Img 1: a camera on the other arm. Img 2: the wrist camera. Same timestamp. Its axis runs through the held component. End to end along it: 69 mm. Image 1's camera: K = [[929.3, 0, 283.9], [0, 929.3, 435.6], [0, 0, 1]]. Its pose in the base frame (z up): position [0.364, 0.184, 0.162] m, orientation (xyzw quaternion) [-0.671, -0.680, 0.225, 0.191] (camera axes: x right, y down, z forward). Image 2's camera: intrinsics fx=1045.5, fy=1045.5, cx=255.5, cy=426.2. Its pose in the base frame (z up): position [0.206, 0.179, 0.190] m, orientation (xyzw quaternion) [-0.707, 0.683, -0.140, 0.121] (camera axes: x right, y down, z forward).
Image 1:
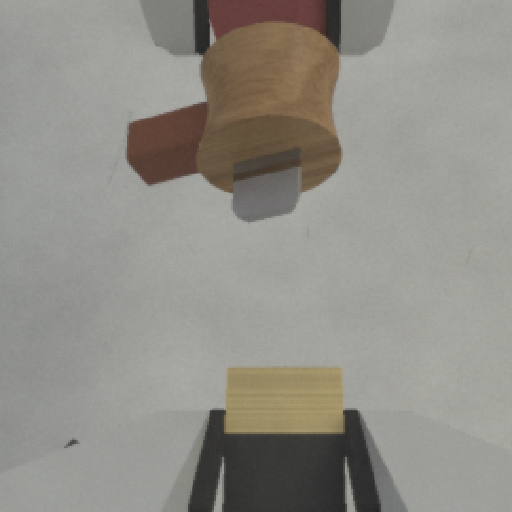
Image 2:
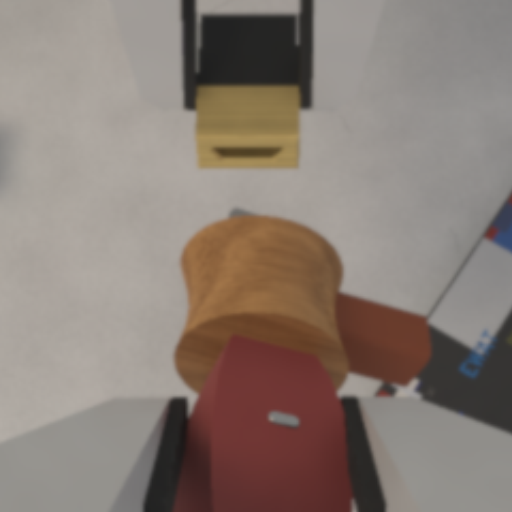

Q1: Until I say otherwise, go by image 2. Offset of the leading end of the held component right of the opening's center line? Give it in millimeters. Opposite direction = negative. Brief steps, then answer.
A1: Tip at (262, 220), opening at (247, 154)
Gap along the axis ≈ 18.9 mm
Pushed straight in, it lands at (262, 106)
Its miss has a component of 14.5 px right
Scale that way ≈ 7.51 px/mm
Offset = 14.5 / 7.51 = 1.9 mm
So: 1.9

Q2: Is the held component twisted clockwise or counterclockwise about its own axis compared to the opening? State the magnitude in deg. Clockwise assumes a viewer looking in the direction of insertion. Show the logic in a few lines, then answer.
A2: Across its tip, its midline runs from (233, 212) to (291, 229)
Matched to the opening, that would run from (231, 220) to (294, 220)
So it's rolled about 22° clockwise
So: 22° clockwise

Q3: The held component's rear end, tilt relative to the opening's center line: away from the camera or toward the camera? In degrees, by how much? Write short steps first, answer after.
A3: Tip at (262, 220)
30 mm back along its center line: (261, 422)
If it were straight, that would be at (262, 440)
The difference has a component of 16.3 px toward the camera
At about 4.53 px/mm, that's 16.3 / 4.53 = 3.6 mm
Its rear end leans asin(3.6 / 30) = 7° that way, so its tip points away from the camera
So: 7° toward

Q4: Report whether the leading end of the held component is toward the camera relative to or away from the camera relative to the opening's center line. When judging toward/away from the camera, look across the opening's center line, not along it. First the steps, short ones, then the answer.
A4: Image 2: tip at (262, 220), opening at (247, 154)
Image 1: tip at (268, 214), opening at (284, 379)
Let g be the gap along the axis, d the offset away from image 2's camera, and s the offset to the right in image 2
s ≈ 1.9 mm
In image 2 it looks 7.8 mm out along the axis: 0.73 g + 0.69 d - 0.01 s = 7.8
In image 1 it looks 20.7 mm out along the axis: 0.86 g - 0.5 d - 0.01 s = 20.7
Solving: g = 19.0 mm, d = -8.8 mm
So: toward

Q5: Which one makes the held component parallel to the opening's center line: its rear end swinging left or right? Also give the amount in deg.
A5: 0°
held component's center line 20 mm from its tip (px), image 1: (269, 85)
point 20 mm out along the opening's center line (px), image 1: (284, 250)
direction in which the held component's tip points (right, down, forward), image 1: [0.00, 0.94, -0.34]
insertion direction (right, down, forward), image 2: [0.00, -0.88, 0.48]
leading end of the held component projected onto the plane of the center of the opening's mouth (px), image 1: (266, 341)
